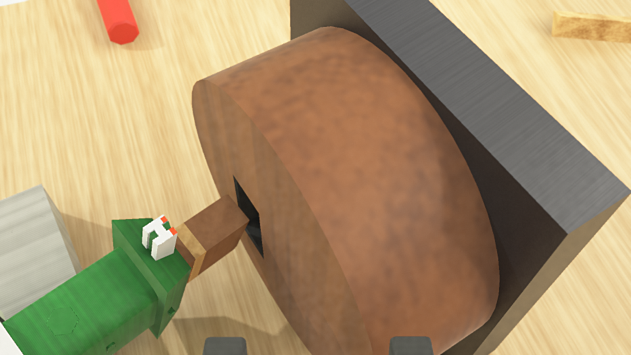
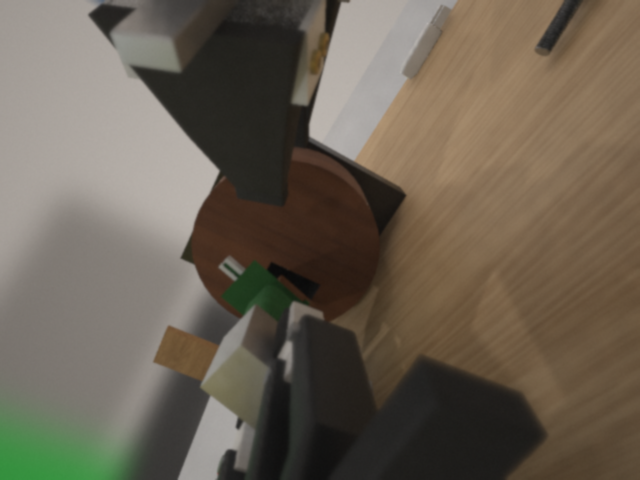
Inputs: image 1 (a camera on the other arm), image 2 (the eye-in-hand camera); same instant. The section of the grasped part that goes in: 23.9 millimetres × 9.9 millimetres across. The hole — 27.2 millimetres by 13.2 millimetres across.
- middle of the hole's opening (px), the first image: [249, 219]
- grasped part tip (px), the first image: [232, 221]
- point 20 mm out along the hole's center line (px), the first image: [186, 252]
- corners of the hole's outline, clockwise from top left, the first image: [234, 177], [258, 212], [263, 257], [241, 224]
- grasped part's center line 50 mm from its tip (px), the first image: [79, 329]
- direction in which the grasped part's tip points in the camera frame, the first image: [0.72, -0.51, 0.46]
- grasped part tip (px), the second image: [292, 296]
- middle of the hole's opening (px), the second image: [289, 284]
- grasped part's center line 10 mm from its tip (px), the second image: [291, 303]
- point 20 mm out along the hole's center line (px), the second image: [287, 305]
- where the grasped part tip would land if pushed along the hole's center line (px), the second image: [292, 292]
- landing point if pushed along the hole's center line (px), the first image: [243, 215]

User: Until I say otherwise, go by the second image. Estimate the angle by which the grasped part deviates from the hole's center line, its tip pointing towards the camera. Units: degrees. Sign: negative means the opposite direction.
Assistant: -12

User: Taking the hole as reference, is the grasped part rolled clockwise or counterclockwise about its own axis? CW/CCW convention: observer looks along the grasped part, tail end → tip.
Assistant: clockwise

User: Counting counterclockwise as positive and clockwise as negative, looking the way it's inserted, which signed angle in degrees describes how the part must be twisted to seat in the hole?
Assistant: 15°

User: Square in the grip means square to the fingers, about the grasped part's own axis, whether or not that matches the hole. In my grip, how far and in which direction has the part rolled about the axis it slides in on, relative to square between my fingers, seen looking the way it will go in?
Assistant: 18° clockwise

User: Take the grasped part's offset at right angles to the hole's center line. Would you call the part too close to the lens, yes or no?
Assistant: No

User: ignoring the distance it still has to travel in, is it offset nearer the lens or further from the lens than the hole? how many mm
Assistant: further from the lens, 4.8 mm
